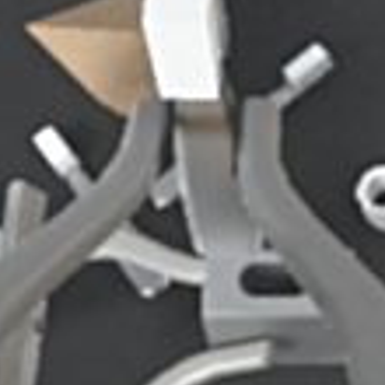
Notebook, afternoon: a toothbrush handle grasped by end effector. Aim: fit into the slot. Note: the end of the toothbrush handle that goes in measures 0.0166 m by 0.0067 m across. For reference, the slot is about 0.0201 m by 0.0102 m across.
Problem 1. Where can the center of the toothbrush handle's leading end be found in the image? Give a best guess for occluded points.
[230, 250]

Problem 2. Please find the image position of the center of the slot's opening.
[275, 279]

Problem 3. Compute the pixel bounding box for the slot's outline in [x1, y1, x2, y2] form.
[238, 262, 311, 297]

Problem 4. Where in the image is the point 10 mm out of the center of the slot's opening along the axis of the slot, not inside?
[273, 265]

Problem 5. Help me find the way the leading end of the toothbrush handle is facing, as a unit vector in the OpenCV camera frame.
[-0.02, 0.49, 0.87]

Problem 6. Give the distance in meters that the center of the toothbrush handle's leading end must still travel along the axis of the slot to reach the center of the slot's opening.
Hard to tell from this far: probably 0.0170 to 0.0460 m. A closer look would help.

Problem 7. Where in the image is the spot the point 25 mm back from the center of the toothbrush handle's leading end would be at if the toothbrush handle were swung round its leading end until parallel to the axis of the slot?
[222, 206]

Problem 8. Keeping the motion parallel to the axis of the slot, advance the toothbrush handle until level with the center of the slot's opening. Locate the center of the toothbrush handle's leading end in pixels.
[236, 288]

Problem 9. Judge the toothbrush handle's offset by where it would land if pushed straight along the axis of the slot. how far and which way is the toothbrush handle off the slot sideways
10.5 mm left

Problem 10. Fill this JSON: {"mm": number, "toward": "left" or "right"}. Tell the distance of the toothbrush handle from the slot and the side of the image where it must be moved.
{"mm": 10.5, "toward": "right"}

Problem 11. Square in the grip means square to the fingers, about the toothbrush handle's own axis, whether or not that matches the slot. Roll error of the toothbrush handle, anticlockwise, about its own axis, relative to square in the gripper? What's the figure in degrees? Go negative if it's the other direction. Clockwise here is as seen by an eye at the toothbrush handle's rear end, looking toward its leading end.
0

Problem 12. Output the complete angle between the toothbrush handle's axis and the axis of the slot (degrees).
0
